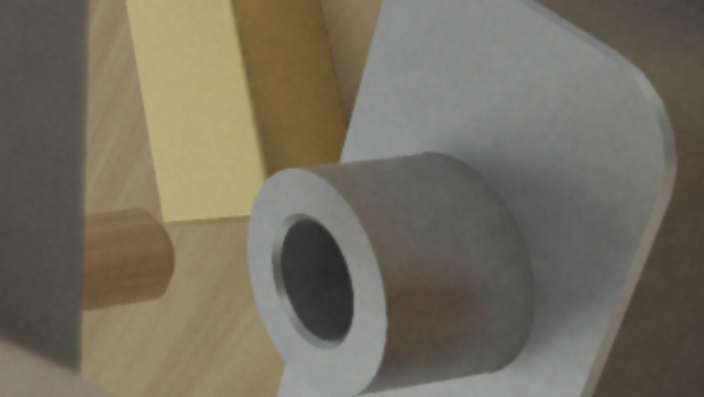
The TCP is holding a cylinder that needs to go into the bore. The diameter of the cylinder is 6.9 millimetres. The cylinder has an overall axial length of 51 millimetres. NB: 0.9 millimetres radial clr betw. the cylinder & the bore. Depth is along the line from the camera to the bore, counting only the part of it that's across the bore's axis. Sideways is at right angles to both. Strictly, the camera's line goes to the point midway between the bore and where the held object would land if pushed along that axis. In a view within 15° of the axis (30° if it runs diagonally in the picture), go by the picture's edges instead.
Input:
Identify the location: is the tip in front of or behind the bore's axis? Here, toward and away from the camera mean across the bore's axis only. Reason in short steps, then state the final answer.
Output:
Tip at (158, 251), bore at (310, 280)
Gap along the axis ≈ 8.6 mm
Pushed straight in, it lands at (255, 238)
Its miss has a component of 45.1 px away from the viewer
Scale that way ≈ 7.3 px/mm
Offset = 45.1 / 7.3 = 6.2 mm
=> Behind
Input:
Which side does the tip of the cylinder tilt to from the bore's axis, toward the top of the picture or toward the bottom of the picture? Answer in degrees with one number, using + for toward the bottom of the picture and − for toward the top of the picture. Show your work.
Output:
Tip at (158, 251)
10 mm back along its center line: (43, 269)
If it were straight, that would be at (40, 266)
The difference has a component of 3.1 px toward the bottom of the picture
At about 13.95 px/mm, that's 3.1 / 13.95 = 0.2 mm
Its rear end leans asin(0.2 / 10) = 1° that way, so its tip points toward the top of the picture
=> -1
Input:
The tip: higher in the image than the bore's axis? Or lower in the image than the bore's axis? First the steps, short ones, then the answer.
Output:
Tip at (158, 251), bore at (310, 280)
Gap along the axis ≈ 8.6 mm
Pushed straight in, it lands at (255, 238)
Its miss has a component of 48.9 px toward the top of the picture
Scale that way ≈ 13.78 px/mm
Offset = 48.9 / 13.78 = 3.5 mm
=> Higher
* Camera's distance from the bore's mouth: 10.0 cm
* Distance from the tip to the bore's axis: 7.1 mm
